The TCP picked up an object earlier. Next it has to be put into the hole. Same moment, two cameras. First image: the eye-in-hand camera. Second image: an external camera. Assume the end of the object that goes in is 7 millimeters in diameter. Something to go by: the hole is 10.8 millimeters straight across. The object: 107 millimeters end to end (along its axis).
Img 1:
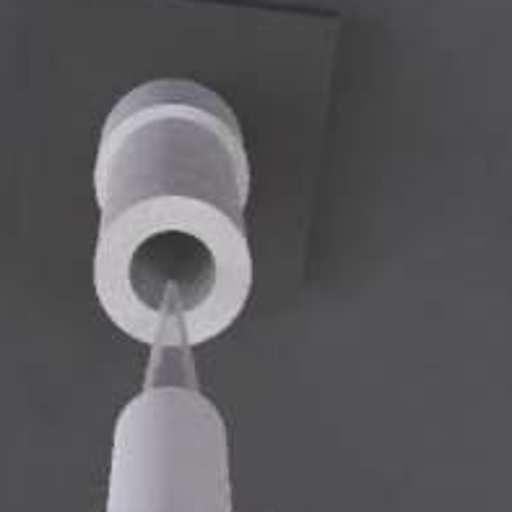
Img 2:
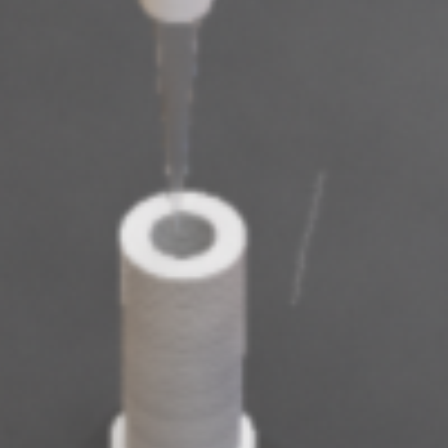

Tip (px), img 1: x=172, y=286
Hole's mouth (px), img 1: x=172, y=272
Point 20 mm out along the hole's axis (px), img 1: x=173, y=327
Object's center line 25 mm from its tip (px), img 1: x=171, y=358
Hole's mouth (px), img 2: x=183, y=235
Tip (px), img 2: x=175, y=226
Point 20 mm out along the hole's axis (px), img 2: x=183, y=139
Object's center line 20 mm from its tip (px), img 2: x=176, y=130
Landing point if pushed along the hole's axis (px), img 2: x=175, y=232
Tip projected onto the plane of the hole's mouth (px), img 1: x=172, y=283

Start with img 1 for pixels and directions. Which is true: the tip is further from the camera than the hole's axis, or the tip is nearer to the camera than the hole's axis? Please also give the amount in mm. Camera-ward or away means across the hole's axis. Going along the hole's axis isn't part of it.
Further, 1.3 mm

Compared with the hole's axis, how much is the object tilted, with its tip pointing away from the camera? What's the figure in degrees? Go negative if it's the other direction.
0

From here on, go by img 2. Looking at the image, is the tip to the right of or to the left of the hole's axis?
Left

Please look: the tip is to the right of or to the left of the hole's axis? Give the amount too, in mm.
Left, 1.2 mm
